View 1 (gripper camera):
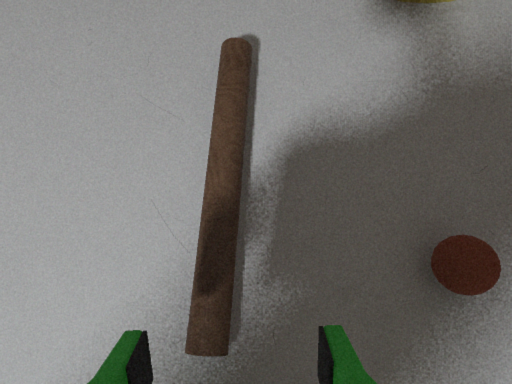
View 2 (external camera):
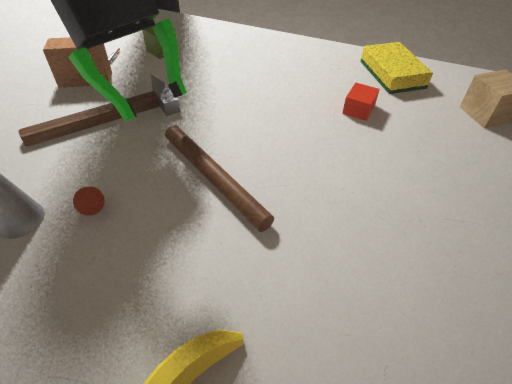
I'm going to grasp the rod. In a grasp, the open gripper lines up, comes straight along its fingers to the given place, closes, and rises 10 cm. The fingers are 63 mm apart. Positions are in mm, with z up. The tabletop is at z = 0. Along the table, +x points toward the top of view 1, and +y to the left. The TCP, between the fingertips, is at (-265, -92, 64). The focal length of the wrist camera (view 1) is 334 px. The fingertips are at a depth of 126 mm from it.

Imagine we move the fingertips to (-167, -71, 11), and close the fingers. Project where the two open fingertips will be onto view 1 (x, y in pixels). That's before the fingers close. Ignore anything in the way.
(161, 170) and (261, 167)

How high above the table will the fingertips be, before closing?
11 mm

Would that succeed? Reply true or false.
true
